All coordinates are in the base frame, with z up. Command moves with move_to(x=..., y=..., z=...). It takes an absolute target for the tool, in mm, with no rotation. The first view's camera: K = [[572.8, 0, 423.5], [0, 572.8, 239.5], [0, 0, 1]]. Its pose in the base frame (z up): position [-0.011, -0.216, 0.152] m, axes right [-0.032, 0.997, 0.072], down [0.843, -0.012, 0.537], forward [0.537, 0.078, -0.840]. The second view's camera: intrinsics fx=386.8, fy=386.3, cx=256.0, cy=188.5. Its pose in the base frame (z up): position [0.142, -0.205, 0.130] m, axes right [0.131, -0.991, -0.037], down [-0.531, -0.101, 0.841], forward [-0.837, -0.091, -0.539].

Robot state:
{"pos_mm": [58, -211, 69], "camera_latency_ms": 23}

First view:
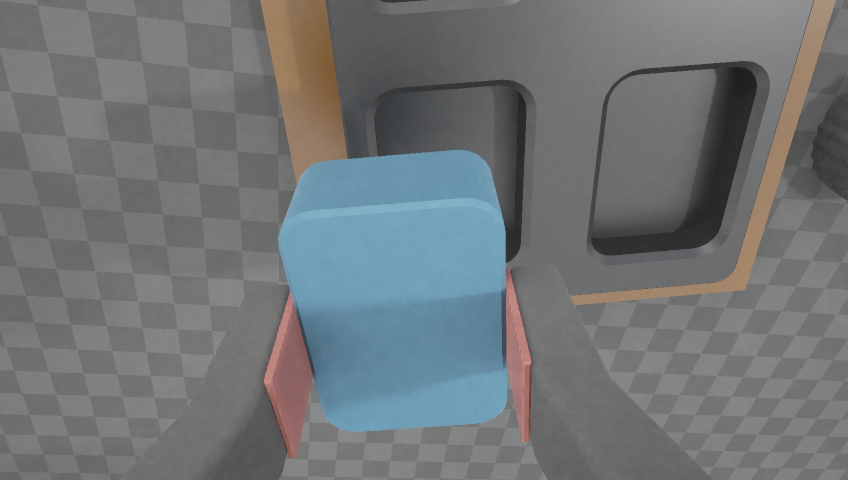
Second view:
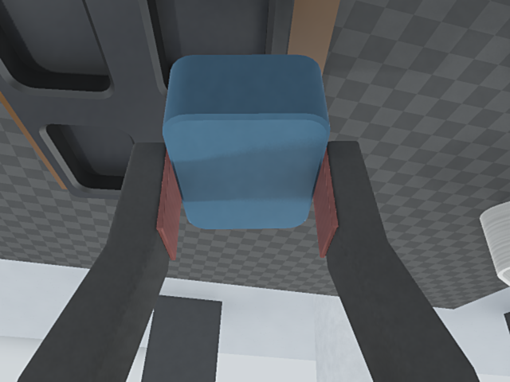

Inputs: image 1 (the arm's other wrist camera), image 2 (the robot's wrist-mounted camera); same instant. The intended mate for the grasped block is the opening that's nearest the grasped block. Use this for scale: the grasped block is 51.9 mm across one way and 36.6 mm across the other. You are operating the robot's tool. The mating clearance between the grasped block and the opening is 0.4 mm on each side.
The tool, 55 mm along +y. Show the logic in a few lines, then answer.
Now at [58, -211, 69]
Move by [0, 55, 0]
x: 58 + 0 = 58
y: -211 + 55 = -156
z: 69 + 0 = 69
Answer: move_to(x=58, y=-156, z=69)
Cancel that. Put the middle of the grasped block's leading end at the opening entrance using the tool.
move_to(x=58, y=-197, z=35)
